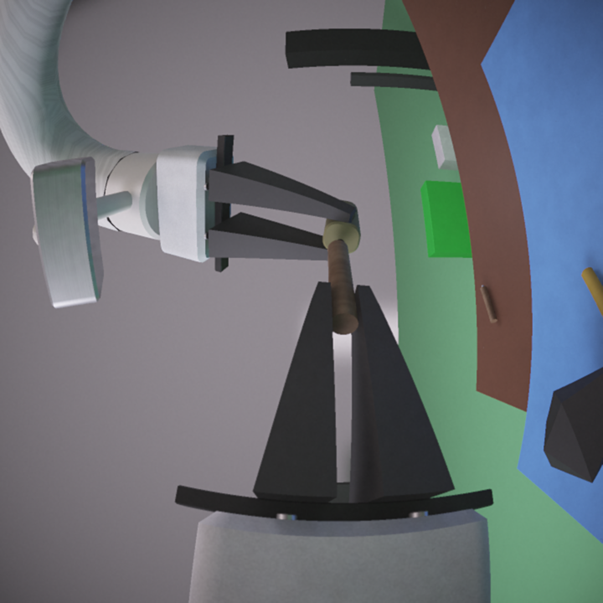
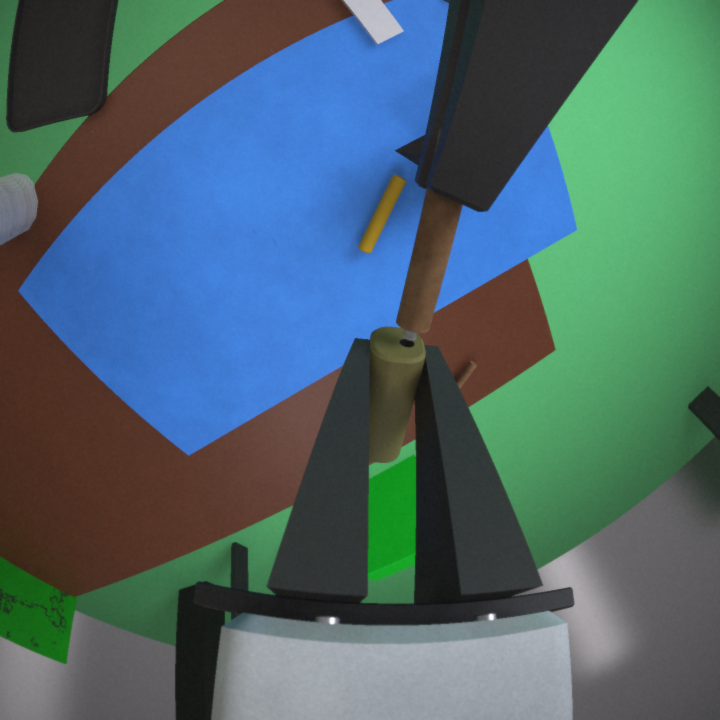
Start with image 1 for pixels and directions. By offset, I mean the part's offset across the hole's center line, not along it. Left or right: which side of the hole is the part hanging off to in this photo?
left

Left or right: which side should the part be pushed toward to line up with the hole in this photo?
right

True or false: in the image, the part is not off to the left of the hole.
False

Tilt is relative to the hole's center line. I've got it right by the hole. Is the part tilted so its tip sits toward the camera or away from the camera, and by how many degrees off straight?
Tip toward the camera, 5°

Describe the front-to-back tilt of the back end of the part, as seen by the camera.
Leaning away from the camera

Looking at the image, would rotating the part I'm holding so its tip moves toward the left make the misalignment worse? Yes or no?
Yes

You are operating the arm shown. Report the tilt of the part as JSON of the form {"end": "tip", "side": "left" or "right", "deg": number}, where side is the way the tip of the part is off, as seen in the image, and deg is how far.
{"end": "tip", "side": "left", "deg": 4}
